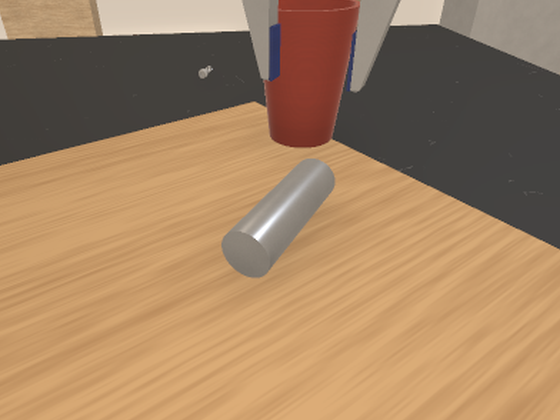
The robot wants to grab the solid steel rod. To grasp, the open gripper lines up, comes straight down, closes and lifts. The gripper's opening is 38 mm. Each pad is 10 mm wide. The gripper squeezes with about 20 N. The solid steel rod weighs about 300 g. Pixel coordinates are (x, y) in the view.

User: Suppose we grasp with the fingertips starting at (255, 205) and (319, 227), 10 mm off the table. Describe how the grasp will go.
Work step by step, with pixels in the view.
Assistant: Way in: clear.
The fingers overlap it by 15 mm from their tips.
Width at the pads: 25 mm
Once gripped, the pads press on it head-on.
Weight: about 300 g
Center of mass: (284, 211), 1 mm horizontally from the middle of where it's gripped
The pads can hold that.
Answer: It's held firmly, and lifts cleanly.
